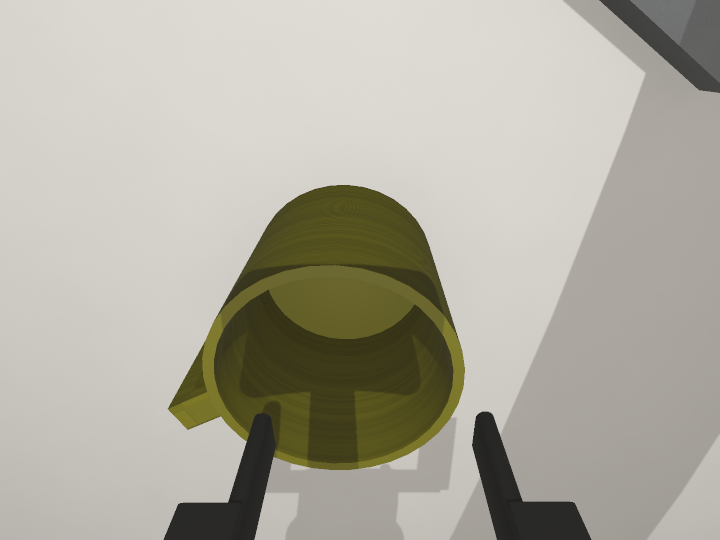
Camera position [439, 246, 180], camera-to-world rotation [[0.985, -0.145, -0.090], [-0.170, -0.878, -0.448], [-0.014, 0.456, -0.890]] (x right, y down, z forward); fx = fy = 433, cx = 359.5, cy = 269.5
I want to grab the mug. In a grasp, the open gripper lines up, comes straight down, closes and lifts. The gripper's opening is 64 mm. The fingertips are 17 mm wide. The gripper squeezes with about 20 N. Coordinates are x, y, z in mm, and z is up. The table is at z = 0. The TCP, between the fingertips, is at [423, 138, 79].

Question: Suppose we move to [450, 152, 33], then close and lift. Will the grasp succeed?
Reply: Yes.

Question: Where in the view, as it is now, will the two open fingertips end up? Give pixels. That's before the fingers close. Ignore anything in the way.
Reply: [352, 304] and [513, 302]

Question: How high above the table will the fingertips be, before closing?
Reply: 33 mm

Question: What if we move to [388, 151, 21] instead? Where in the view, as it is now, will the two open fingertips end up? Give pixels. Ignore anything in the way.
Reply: [216, 312] and [361, 310]

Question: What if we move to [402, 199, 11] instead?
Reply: [218, 195] and [376, 192]
